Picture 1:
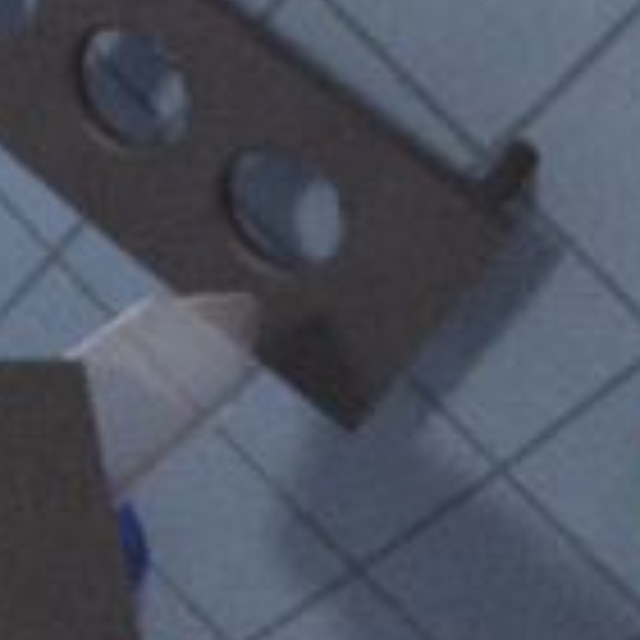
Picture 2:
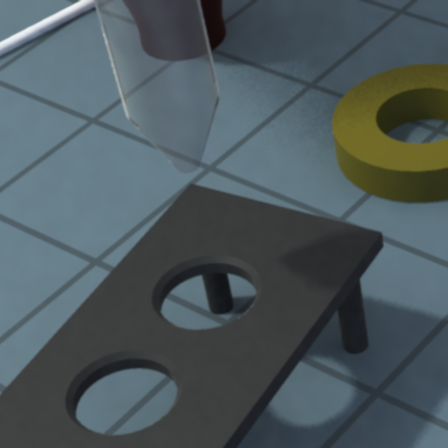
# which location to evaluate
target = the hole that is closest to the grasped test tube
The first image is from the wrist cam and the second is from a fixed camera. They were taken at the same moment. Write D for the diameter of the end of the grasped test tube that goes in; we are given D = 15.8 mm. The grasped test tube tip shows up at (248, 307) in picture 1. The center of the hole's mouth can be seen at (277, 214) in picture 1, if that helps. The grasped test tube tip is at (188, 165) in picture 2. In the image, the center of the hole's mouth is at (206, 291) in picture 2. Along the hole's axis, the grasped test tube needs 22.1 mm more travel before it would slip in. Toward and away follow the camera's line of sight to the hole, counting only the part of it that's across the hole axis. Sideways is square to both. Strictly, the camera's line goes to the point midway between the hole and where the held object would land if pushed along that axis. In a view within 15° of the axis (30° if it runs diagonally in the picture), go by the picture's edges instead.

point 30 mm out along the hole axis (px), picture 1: (155, 320)
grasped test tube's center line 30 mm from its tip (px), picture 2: (152, 22)
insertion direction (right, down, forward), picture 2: [0.09, 0.74, 0.66]
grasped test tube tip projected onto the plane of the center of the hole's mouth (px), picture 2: (209, 262)
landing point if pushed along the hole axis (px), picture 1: (331, 229)
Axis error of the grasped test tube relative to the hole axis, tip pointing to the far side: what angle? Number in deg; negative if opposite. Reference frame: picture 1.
-2
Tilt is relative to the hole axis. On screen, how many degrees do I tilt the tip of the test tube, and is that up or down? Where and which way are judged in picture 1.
3°, up
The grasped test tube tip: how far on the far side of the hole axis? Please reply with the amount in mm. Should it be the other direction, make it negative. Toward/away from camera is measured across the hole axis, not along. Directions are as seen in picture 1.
-4.9
